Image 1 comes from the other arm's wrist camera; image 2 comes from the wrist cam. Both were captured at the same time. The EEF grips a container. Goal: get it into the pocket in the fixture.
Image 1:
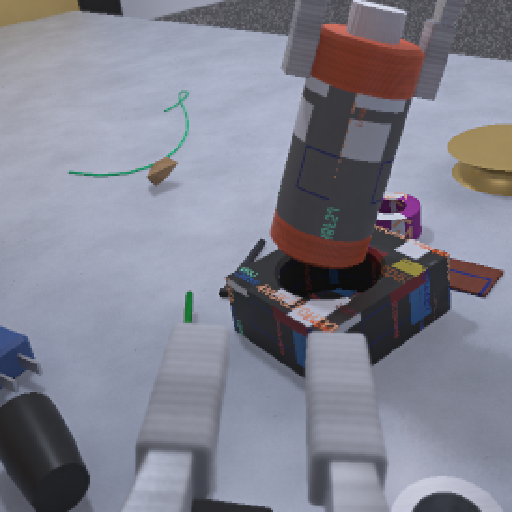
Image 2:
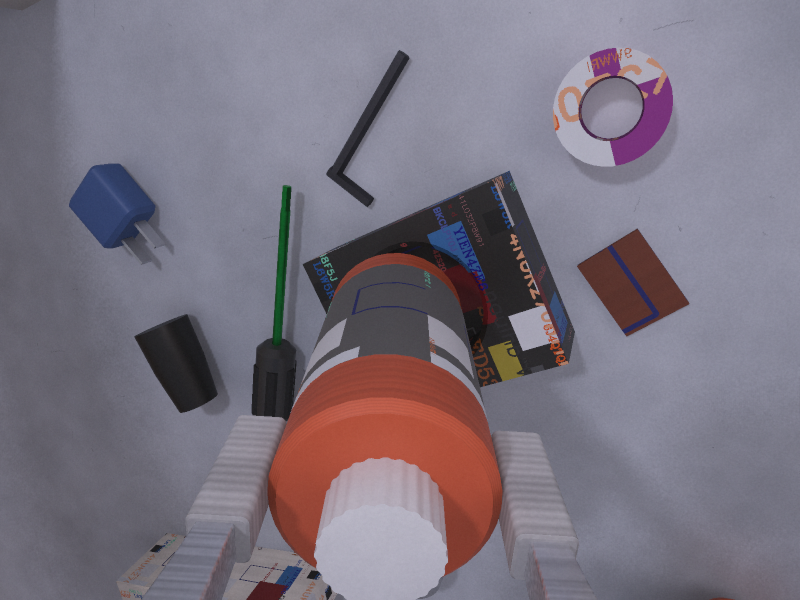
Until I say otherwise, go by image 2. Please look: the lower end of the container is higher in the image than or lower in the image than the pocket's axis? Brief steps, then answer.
Leading end at (396, 313), pocket at (418, 310)
Gap along the axis ≈ 11.3 mm
Pushed straight in, it lands at (407, 303)
Its miss has a component of 6.2 px up in the image
Scale that way ≈ 2.62 px/mm
Offset = 6.2 / 2.62 = 2.4 mm
Final answer: higher
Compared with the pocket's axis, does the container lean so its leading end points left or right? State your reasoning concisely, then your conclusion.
Leading end at (396, 313)
50 mm back along its center line: (391, 386)
If it were straight, that would be at (329, 376)
The difference has a component of 58.6 px right
At about 3.56 px/mm, that's 58.6 / 3.56 = 16.5 mm
Its tail end leans asin(16.5 / 50) = 19° that way, so its leading end points left
Final answer: left
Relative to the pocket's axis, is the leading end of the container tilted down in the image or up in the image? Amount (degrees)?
2° up
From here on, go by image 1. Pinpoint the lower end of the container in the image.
(317, 245)
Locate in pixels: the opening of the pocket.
(329, 267)
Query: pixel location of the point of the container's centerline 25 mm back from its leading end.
(330, 195)
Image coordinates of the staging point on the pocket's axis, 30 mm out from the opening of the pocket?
(323, 208)
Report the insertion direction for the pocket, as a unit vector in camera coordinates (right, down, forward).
[0.12, 0.91, 0.41]
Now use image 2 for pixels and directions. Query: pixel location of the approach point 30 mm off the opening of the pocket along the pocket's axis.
(387, 342)
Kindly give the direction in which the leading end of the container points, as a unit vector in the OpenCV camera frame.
[0.02, -0.35, 0.93]
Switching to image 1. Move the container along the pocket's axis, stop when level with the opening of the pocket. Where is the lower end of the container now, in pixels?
(319, 267)
